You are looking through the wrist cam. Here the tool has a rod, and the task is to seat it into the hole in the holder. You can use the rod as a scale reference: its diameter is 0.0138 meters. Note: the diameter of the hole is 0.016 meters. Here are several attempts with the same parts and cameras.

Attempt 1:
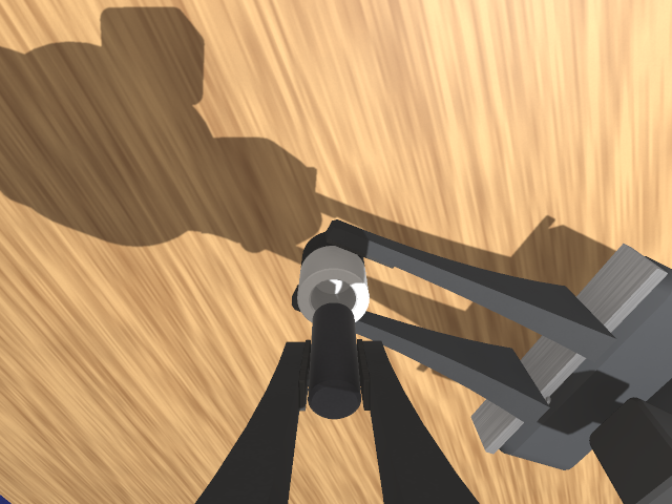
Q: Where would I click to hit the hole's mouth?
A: [333, 300]

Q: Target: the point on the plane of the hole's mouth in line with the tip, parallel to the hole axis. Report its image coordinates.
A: [333, 300]

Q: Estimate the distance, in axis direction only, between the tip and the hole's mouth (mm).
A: 10.8

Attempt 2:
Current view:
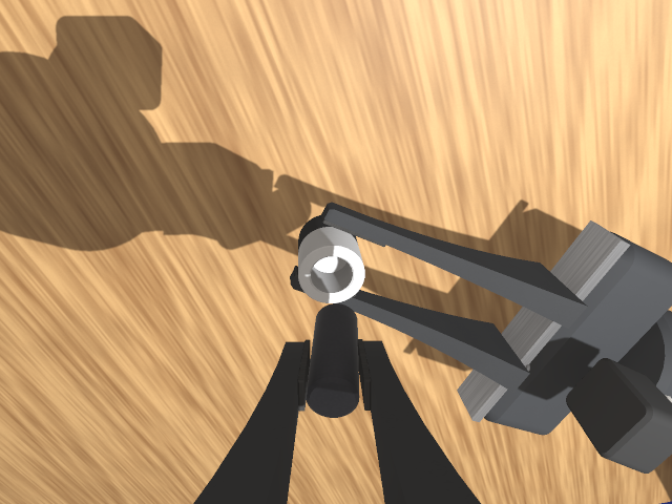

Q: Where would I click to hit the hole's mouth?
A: [331, 276]

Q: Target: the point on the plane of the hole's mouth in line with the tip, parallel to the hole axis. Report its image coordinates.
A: [331, 281]

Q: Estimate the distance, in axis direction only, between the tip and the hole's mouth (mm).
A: 24.9

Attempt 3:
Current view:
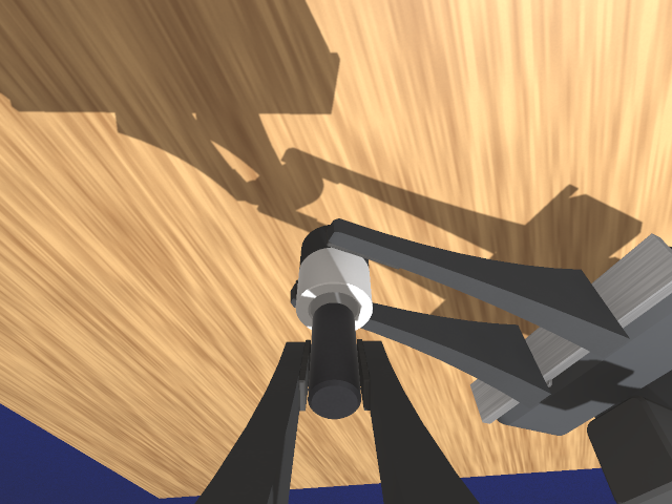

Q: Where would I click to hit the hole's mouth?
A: [334, 310]

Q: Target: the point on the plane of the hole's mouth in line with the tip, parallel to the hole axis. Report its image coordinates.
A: [333, 314]

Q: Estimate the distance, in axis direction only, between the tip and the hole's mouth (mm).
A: 1.7

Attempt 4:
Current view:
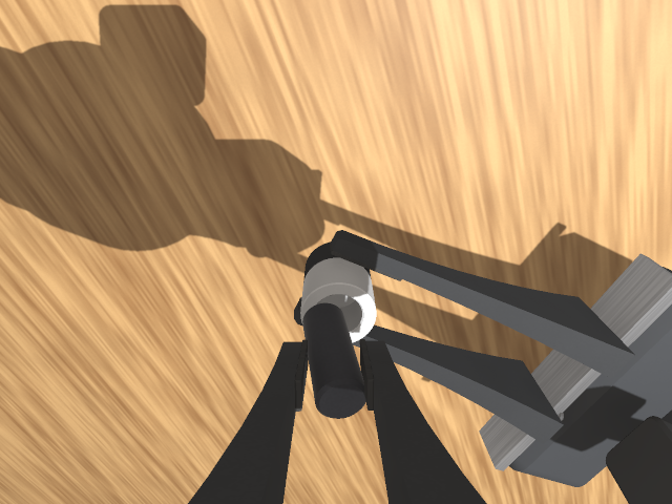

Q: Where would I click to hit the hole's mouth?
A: [338, 315]

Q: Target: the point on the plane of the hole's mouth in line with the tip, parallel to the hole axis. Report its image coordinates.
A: [323, 315]

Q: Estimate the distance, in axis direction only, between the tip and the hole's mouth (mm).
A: 1.8
